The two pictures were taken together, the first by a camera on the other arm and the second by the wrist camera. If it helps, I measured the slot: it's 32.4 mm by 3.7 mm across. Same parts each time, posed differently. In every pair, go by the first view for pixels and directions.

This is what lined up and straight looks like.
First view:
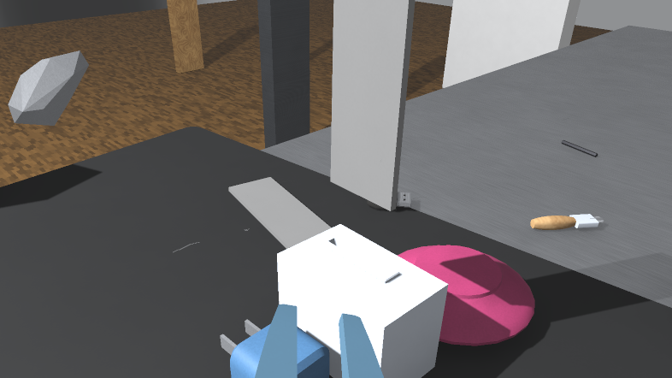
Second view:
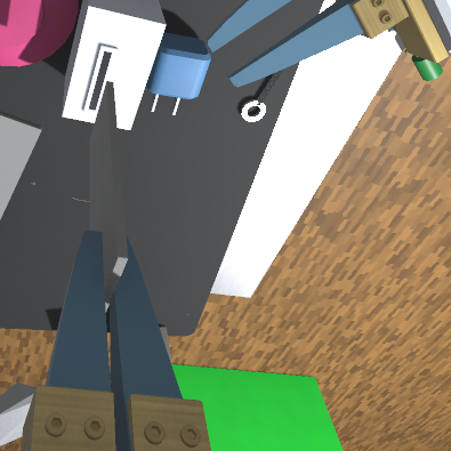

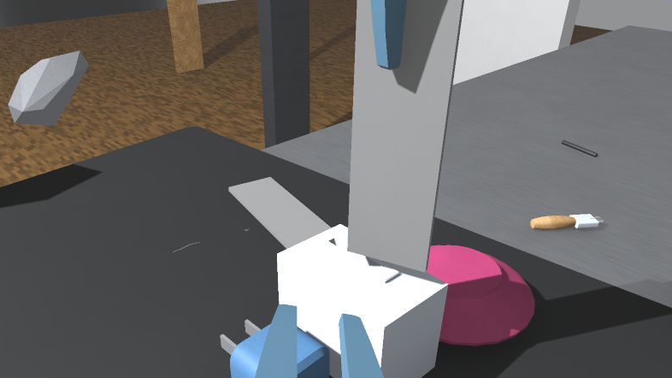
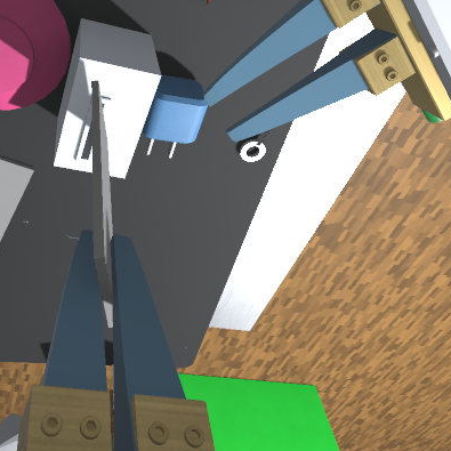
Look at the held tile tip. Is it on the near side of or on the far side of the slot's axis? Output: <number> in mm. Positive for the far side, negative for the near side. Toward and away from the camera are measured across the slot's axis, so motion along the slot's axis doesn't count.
-10
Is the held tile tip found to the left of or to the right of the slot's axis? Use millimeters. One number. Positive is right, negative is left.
11
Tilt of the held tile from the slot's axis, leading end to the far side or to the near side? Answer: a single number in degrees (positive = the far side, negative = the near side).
0.0
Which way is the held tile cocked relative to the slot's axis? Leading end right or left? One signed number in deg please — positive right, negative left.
0.0
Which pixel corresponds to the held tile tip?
(386, 259)
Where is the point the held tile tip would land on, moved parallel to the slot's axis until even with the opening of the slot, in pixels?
(385, 271)

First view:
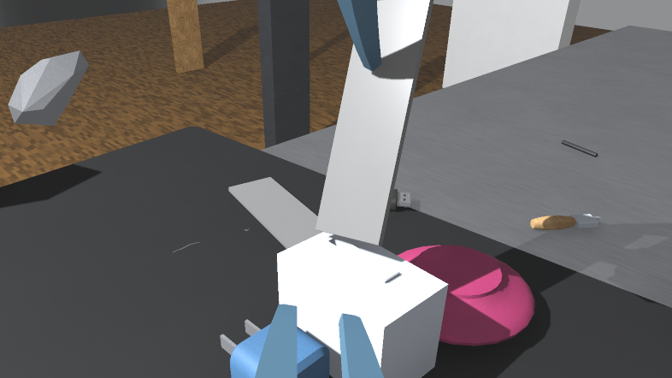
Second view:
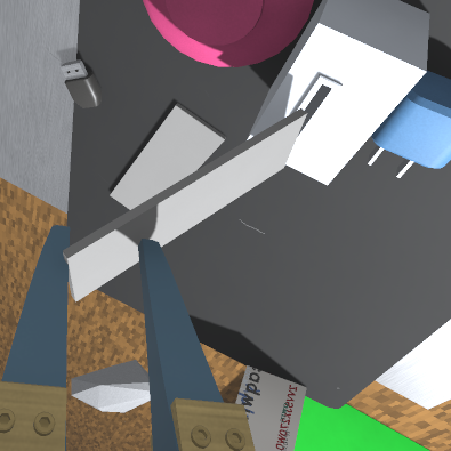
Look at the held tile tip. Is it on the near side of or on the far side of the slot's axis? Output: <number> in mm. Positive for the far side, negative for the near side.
5
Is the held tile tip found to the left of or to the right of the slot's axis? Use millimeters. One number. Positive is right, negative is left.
-5
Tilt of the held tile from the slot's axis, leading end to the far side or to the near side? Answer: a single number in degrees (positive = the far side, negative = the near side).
-29.0
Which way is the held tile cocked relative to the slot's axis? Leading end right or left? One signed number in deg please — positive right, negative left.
-9.1
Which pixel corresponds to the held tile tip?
(347, 237)
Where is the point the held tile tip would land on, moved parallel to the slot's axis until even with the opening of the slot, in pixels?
(346, 248)

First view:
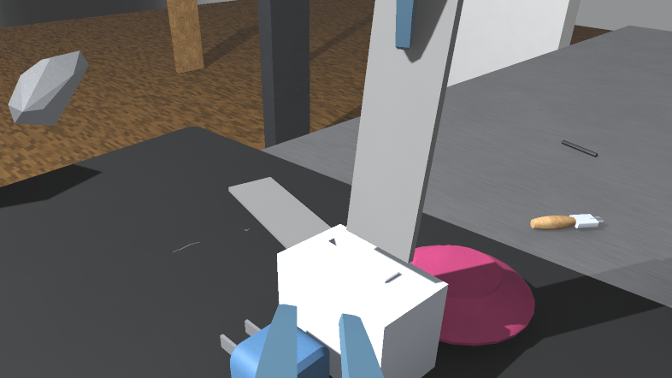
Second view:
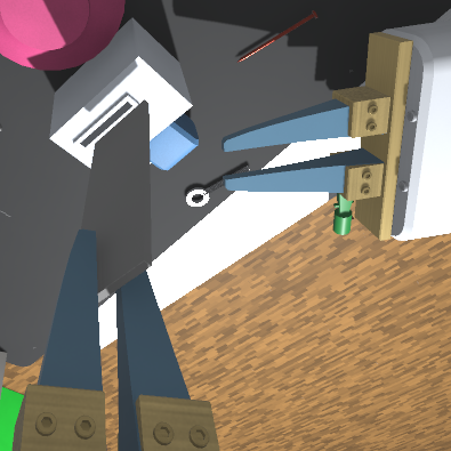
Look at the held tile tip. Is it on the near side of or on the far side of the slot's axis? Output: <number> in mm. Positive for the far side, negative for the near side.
-6
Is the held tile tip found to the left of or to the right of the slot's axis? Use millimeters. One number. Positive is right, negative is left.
7
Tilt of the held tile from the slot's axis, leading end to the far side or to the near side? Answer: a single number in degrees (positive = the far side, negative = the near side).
-5.3
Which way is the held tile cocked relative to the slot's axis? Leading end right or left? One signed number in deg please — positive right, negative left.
-4.3
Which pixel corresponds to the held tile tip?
(378, 245)
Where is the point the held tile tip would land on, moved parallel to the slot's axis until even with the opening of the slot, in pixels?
(376, 266)

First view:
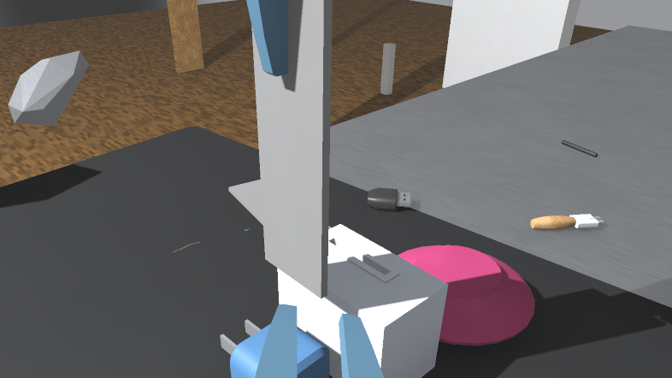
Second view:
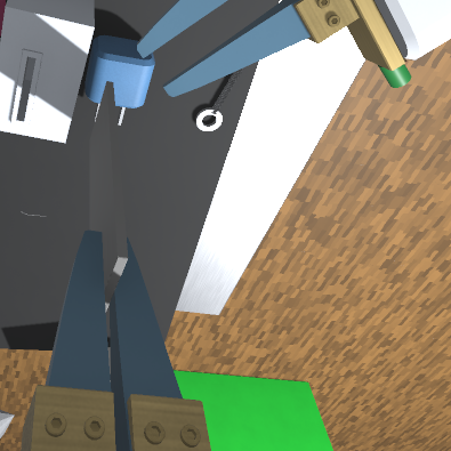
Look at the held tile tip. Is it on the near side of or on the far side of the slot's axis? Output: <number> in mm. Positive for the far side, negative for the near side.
-23
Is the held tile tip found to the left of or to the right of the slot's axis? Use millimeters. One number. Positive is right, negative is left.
-24
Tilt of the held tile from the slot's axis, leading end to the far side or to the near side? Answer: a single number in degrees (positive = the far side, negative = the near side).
0.0
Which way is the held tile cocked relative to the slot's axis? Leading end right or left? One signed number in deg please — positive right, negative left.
0.0
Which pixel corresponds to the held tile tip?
(294, 276)
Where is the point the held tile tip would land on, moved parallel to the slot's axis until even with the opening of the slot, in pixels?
(295, 290)

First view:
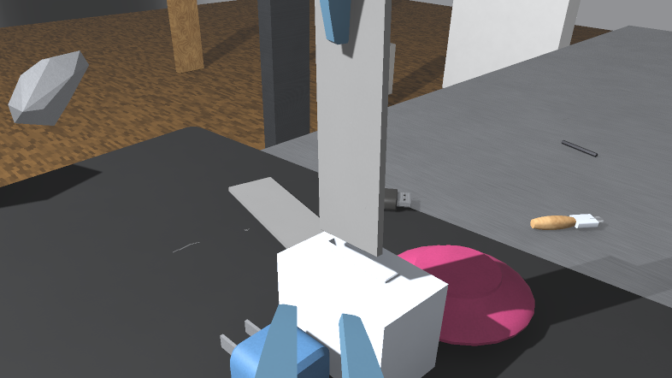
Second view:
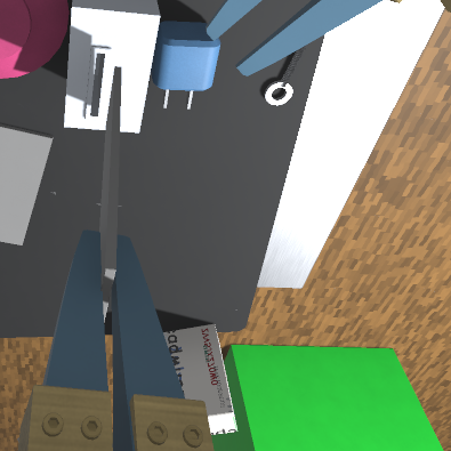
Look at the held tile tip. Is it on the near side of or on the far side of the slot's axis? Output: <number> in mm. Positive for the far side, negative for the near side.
-6
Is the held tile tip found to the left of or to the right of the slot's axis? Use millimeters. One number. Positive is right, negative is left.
-4
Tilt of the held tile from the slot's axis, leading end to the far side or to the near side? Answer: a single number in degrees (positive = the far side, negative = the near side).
-5.0
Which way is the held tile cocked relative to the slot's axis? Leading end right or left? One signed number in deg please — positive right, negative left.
1.9
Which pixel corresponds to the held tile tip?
(349, 241)
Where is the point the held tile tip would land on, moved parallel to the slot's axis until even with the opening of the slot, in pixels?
(348, 263)
